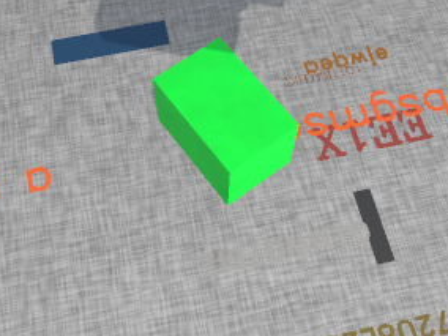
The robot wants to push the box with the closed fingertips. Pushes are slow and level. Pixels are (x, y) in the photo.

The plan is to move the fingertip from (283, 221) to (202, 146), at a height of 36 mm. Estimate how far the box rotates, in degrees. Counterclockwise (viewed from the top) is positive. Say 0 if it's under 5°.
-25
